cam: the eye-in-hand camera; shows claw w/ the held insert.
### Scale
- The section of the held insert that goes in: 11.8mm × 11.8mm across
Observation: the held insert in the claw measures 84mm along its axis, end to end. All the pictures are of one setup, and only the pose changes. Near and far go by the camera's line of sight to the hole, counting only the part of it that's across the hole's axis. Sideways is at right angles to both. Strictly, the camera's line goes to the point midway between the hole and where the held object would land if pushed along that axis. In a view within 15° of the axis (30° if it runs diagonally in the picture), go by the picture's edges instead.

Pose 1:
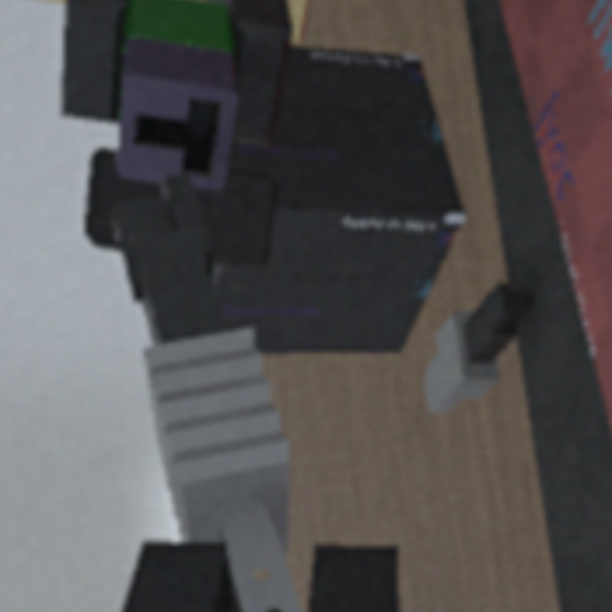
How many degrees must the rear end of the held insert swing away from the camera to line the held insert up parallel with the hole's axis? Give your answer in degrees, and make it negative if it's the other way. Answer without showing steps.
-12

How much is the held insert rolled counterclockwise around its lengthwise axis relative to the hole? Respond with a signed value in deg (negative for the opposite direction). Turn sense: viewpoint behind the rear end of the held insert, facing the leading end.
12
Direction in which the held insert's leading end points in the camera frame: [-0.28, -0.84, 0.46]
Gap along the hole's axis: 19.1 mm

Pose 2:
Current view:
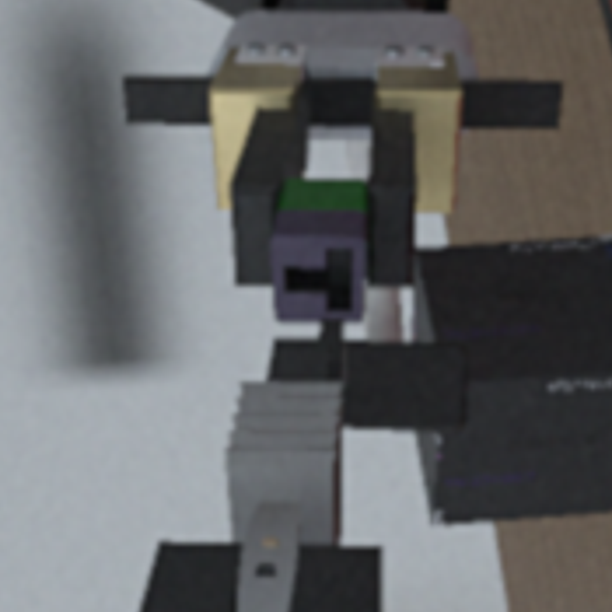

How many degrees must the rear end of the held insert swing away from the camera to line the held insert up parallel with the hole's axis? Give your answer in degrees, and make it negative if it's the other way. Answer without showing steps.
0

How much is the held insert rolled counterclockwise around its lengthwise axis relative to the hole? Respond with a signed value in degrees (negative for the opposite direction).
0
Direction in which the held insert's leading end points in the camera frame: [0.03, -0.59, 0.81]
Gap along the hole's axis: 28.1 mm

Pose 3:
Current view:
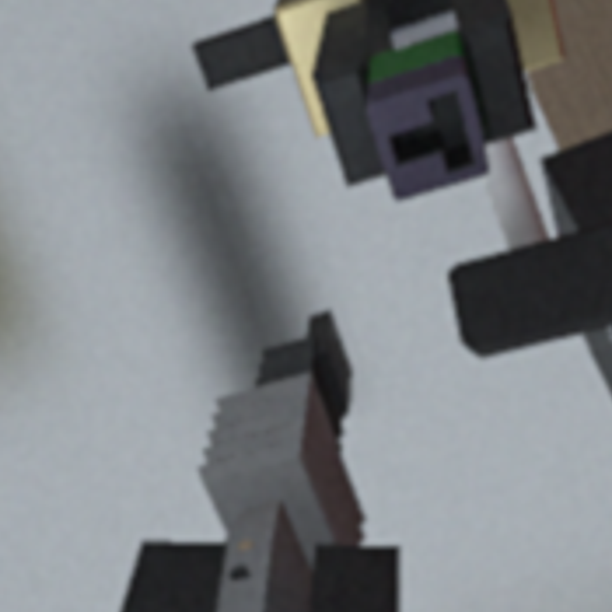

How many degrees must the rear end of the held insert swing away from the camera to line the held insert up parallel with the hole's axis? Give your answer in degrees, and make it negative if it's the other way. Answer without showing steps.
0

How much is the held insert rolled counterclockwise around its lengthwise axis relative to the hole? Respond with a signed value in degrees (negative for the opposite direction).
0
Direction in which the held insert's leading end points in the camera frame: [0.03, -0.59, 0.81]
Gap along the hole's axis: 22.1 mm

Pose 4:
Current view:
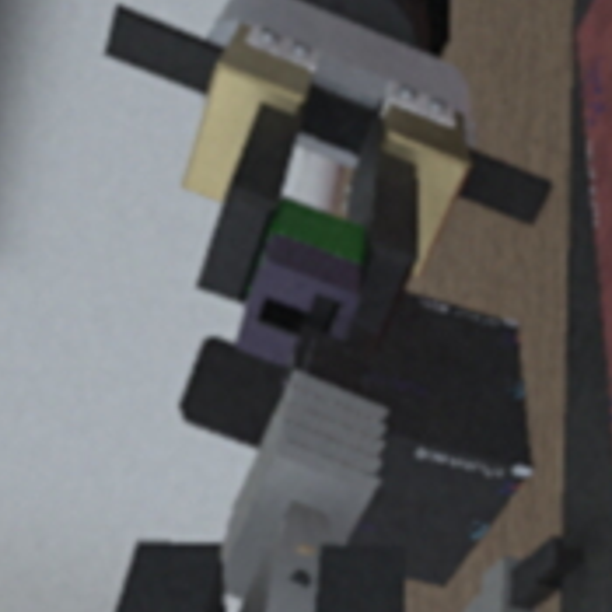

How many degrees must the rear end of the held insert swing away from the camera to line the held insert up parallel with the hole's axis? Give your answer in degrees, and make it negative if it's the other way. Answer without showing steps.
-1

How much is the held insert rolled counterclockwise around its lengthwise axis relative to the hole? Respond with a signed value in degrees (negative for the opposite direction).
-3
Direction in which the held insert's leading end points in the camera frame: [0.08, -0.59, 0.80]
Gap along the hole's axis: 7.4 mm

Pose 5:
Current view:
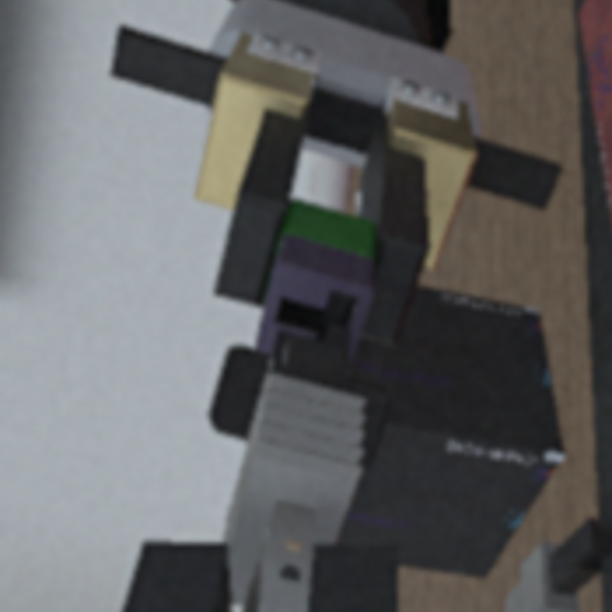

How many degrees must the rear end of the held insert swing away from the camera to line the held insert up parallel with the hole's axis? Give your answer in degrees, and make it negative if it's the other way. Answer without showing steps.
0

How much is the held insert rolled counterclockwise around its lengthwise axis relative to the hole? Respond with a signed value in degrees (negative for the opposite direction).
0
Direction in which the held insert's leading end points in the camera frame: [0.03, -0.59, 0.81]
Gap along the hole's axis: 10.4 mm

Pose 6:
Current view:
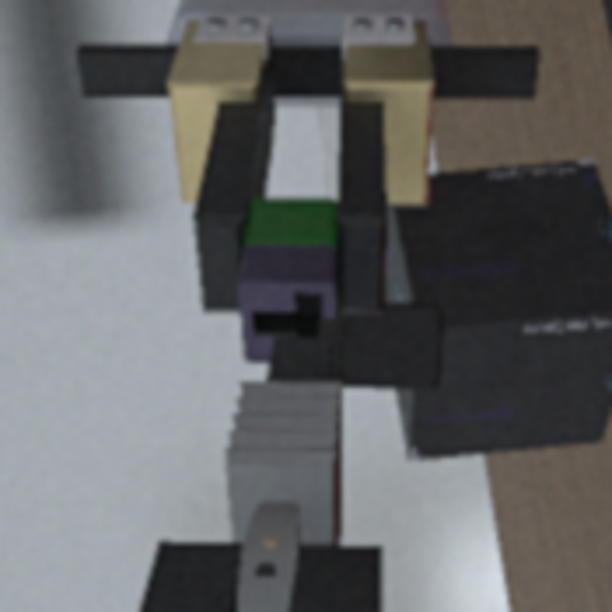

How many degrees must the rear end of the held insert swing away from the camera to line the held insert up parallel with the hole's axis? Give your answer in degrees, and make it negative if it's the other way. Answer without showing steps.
7

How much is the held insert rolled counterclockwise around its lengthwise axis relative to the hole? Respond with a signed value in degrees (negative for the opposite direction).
0
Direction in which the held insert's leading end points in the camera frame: [0.03, -0.59, 0.81]
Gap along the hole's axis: 18.1 mm

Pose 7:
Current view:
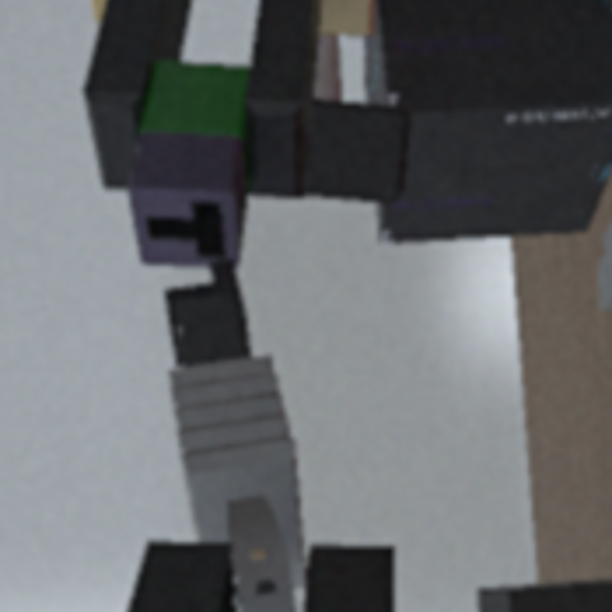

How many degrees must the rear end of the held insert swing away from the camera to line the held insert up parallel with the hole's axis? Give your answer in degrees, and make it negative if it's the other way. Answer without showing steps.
16

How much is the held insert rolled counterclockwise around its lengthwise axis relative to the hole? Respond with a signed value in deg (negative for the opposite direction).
2
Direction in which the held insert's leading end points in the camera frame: [-0.21, -0.70, 0.69]
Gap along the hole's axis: 14.1 mm

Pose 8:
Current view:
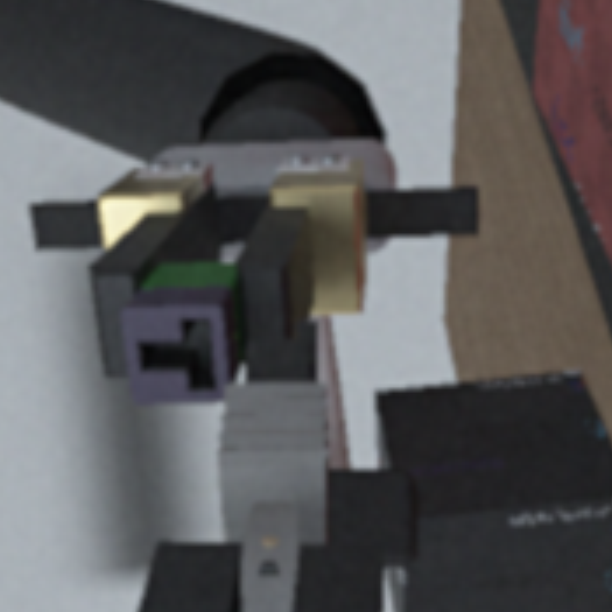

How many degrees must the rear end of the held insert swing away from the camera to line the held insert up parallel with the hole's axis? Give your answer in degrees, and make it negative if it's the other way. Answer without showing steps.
-7

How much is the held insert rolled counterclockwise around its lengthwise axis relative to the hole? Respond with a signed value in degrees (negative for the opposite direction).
-3
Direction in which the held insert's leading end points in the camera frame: [-0.03, -0.58, 0.81]
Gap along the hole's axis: 2.7 mm
